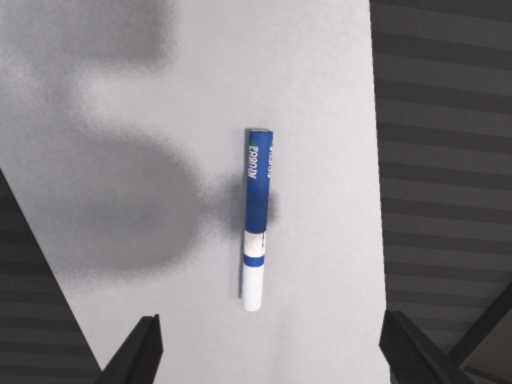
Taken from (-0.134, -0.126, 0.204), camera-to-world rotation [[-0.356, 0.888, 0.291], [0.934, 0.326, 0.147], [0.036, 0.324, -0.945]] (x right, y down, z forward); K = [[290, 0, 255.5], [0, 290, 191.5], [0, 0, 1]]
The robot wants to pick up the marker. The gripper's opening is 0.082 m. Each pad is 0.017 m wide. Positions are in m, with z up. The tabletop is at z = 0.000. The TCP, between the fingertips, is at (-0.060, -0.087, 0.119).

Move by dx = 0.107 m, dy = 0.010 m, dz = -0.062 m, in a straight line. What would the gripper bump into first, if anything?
Nothing
